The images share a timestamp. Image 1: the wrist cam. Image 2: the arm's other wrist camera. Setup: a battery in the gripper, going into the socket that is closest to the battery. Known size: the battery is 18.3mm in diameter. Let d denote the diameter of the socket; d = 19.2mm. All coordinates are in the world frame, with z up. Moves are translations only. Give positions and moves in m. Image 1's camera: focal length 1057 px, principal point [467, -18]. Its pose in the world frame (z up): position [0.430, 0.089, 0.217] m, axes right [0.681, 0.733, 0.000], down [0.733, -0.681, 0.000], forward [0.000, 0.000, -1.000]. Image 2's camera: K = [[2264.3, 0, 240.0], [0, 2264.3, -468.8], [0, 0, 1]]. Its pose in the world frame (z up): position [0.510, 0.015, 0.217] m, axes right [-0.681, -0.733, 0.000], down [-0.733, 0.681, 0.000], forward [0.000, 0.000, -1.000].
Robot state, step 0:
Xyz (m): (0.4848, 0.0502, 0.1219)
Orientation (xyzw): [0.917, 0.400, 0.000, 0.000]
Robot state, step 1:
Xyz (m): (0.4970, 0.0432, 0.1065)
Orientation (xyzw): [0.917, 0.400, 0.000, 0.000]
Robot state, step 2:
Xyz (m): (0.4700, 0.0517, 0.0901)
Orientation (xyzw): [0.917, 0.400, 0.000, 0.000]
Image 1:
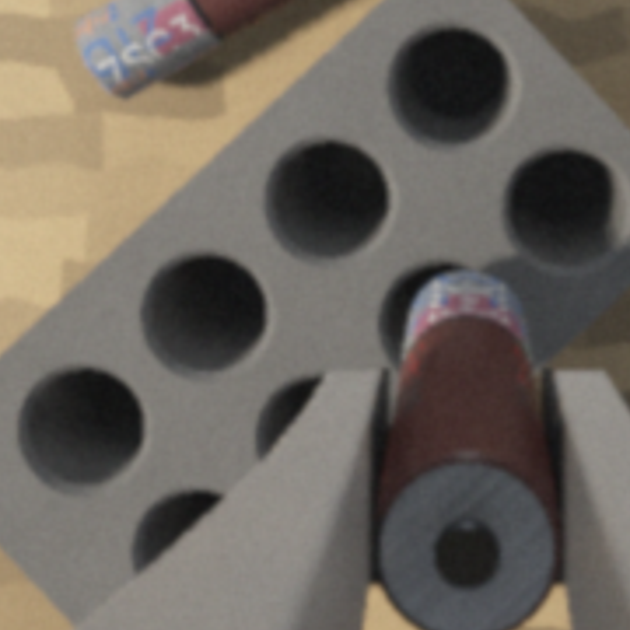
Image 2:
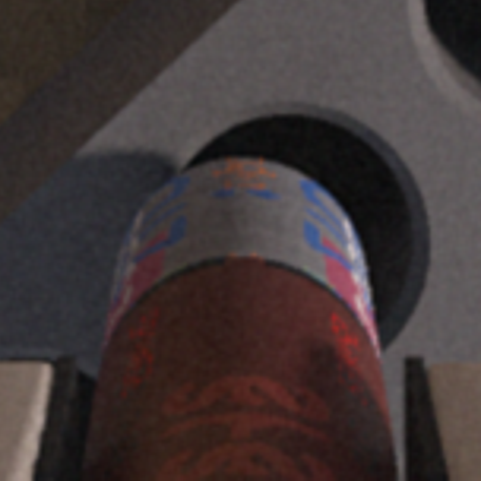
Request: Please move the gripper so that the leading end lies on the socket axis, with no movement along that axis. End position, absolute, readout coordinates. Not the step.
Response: (0.4684, 0.0484, 0.0901)
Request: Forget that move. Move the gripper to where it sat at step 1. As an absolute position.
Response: (0.4970, 0.0432, 0.1065)
